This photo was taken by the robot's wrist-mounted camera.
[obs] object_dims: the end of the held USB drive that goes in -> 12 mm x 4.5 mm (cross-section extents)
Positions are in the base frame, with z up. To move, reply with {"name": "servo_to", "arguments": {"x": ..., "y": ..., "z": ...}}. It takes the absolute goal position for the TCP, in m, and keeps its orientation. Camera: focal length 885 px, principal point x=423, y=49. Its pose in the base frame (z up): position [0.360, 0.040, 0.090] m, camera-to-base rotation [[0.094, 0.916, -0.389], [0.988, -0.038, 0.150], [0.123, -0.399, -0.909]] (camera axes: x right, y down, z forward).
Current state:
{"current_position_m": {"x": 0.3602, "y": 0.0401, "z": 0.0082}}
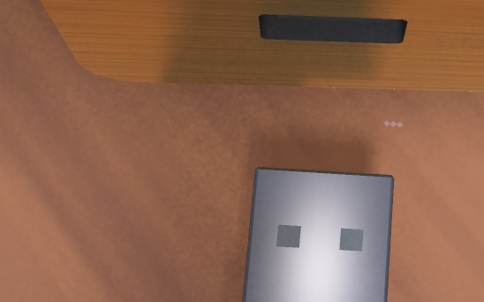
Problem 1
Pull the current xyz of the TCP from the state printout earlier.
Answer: {"x": 0.3602, "y": 0.0401, "z": 0.0082}

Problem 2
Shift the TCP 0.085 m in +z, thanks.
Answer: {"name": "servo_to", "arguments": {"x": 0.3602, "y": 0.0401, "z": 0.0932}}
